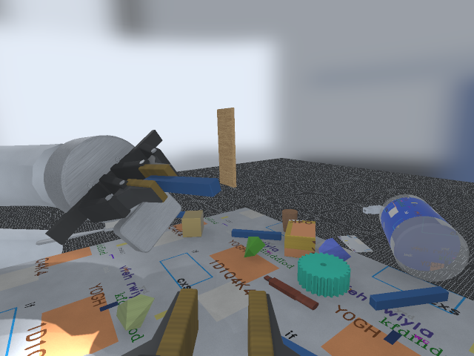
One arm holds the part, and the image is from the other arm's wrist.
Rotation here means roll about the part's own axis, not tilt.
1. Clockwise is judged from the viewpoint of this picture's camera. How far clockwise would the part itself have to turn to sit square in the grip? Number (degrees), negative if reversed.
-19
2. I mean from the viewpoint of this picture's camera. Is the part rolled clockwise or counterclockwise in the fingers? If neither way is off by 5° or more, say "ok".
Clockwise
